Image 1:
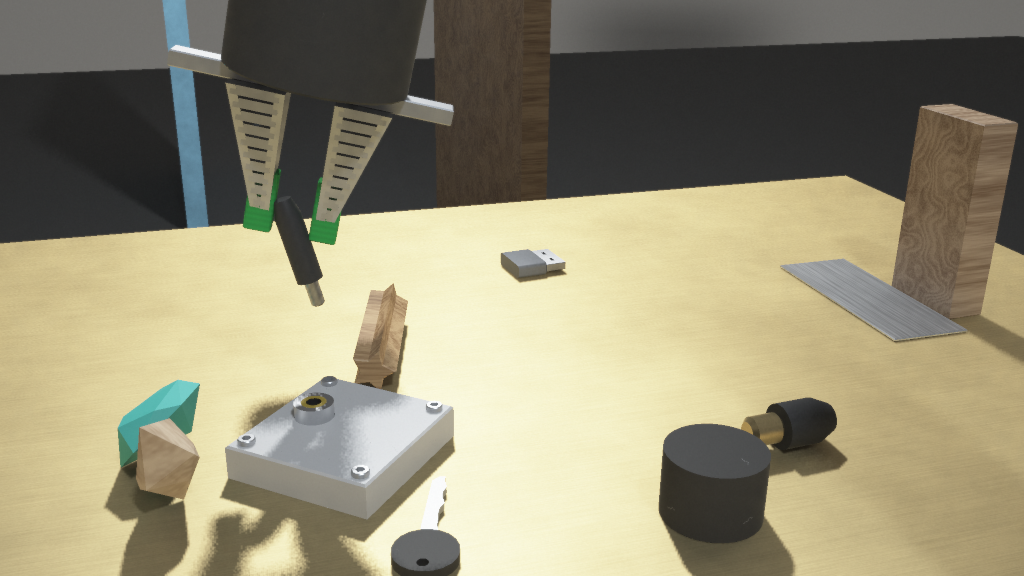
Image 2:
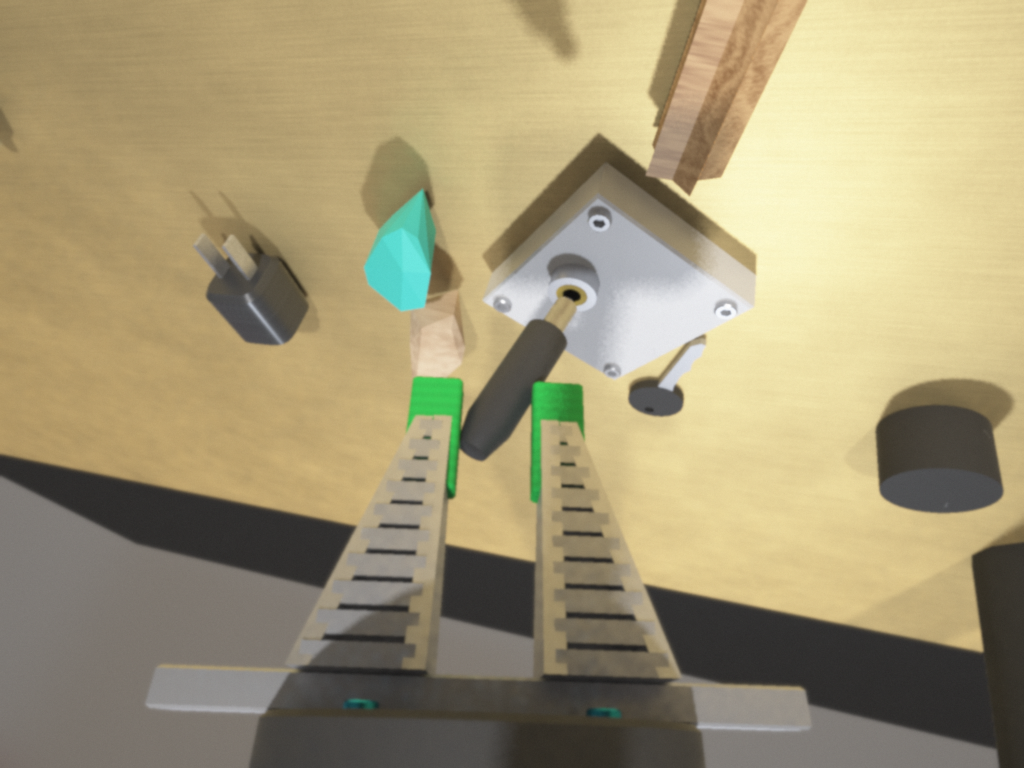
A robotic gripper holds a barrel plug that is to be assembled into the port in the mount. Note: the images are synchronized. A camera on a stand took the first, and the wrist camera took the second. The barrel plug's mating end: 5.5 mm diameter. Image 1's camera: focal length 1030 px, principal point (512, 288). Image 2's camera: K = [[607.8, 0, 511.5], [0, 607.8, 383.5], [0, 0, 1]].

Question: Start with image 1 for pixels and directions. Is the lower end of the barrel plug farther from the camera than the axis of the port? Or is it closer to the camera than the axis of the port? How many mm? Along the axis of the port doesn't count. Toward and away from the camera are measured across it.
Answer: farther, 29.1 mm
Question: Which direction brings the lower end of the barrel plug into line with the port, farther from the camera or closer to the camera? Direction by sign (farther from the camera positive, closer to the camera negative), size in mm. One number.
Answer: -29.1
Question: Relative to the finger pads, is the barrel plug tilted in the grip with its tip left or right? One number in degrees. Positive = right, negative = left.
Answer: 27
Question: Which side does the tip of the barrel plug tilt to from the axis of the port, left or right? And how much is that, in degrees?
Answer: right, 15 degrees
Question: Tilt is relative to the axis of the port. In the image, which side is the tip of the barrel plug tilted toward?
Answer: Right
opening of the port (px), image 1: (313, 401)
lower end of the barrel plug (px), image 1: (318, 304)
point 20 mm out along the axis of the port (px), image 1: (310, 353)
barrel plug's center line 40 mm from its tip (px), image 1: (285, 210)
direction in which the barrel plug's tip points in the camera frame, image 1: [0.24, 0.90, 0.37]
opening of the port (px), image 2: (571, 295)
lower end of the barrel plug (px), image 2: (567, 303)
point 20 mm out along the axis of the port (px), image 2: (557, 348)
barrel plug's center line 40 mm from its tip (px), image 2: (482, 433)
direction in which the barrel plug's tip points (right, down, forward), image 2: [0.48, -0.73, 0.48]
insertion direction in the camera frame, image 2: [0.25, -0.83, 0.51]
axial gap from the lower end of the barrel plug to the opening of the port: 27.3 mm
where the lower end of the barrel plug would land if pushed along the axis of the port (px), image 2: (588, 223)
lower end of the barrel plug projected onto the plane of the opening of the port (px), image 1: (322, 367)
